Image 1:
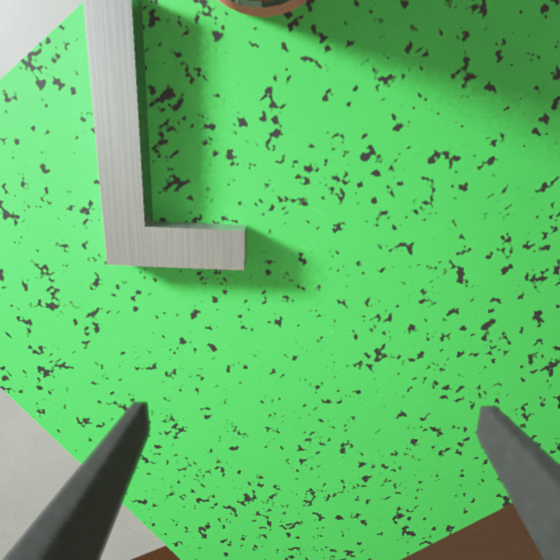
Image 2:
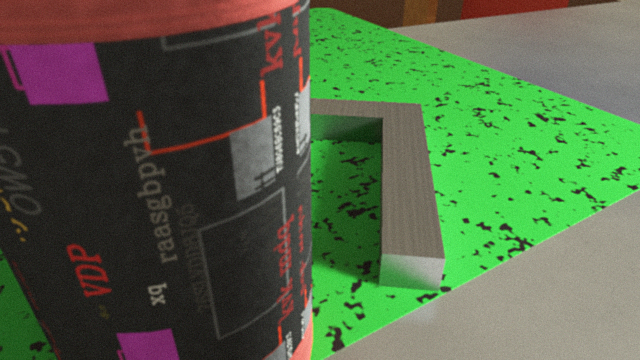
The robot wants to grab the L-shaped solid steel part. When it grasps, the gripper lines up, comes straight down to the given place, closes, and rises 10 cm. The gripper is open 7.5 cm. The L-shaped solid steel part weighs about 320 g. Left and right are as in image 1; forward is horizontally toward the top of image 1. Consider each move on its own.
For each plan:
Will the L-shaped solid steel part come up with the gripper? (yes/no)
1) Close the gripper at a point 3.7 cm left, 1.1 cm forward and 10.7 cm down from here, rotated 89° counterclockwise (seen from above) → no
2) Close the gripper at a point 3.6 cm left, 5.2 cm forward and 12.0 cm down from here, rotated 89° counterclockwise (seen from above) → no
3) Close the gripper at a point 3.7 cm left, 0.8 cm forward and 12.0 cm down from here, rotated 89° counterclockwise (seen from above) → yes
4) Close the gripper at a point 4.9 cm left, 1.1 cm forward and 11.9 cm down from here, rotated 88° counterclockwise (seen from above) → yes
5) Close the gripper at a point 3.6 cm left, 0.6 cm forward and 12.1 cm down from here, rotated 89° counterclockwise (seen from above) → yes
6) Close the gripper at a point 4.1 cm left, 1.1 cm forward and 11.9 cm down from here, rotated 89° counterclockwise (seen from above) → yes
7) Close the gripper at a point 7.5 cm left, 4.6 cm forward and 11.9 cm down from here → yes
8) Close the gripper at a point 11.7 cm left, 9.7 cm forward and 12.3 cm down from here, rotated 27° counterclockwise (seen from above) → no
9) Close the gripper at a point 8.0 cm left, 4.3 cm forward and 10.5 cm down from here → no
